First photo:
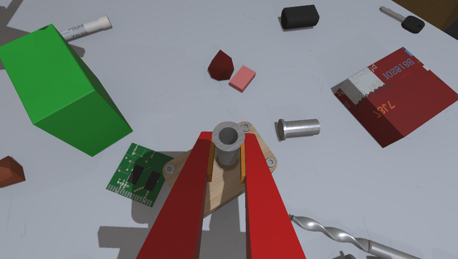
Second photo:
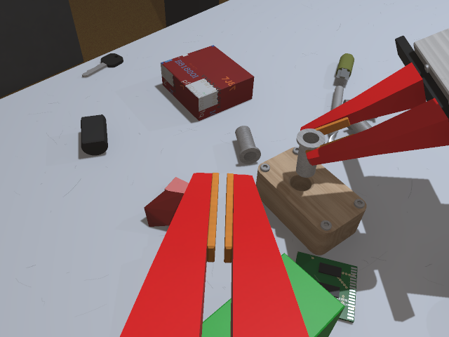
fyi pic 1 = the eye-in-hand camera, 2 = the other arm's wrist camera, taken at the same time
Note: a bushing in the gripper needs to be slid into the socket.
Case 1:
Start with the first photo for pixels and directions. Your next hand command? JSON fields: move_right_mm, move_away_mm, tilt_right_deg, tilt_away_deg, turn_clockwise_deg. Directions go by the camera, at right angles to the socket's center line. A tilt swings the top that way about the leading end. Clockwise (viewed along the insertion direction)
{"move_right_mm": -0.5, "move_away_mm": 1.3, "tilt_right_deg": 0, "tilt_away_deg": -4, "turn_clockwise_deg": 0}
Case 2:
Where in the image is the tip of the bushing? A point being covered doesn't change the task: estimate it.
[227, 155]
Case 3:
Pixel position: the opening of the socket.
[227, 158]
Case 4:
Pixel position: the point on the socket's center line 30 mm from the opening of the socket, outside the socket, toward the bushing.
[227, 143]
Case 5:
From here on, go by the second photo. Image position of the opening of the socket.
[301, 181]
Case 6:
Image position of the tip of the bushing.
[305, 170]
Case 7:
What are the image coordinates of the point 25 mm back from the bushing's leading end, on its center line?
[310, 143]
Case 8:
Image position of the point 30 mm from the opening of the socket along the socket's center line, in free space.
[309, 149]
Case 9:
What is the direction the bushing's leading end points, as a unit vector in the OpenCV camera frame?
[0.03, 0.68, 0.73]
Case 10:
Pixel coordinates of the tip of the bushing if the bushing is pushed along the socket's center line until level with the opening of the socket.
[302, 181]
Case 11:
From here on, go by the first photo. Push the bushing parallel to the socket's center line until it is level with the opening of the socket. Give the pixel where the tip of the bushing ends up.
[227, 160]
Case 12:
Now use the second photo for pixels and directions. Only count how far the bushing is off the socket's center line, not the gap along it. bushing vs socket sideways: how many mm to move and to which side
1 mm, left
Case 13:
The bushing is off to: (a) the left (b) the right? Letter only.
b
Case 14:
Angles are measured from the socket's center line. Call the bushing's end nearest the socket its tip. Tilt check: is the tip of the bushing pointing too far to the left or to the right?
right
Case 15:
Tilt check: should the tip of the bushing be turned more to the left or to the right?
left
